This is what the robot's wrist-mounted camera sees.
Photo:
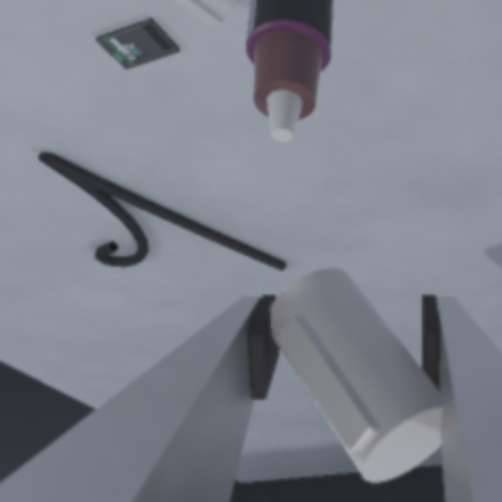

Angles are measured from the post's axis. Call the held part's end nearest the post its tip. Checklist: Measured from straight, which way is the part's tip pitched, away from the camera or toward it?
The tip is pitched 15.3° away from the camera.

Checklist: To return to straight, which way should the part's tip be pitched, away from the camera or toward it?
The tip should be pitched 15.3° toward the camera.

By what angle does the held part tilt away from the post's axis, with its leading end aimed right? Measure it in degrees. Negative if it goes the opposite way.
-30.5

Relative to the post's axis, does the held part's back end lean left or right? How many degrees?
30.5 degrees right

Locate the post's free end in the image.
[282, 135]

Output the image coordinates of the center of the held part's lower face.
[310, 303]

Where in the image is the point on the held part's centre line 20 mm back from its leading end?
[371, 390]

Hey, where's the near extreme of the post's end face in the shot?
[282, 128]

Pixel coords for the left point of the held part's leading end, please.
[265, 320]

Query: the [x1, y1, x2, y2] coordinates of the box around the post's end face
[271, 128, 292, 141]

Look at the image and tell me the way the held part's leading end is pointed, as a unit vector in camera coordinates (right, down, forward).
[-0.53, -0.66, 0.52]

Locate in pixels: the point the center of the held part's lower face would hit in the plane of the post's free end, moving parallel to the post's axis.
[319, 142]

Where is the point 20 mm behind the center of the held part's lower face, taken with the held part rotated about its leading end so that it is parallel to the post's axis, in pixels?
[304, 416]
